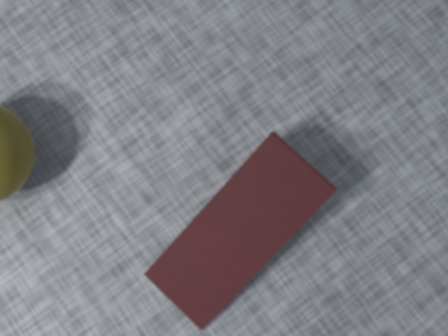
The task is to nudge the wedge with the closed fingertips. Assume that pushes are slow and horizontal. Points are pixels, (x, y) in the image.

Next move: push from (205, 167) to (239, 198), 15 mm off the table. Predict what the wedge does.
It slides along with almost no turn.
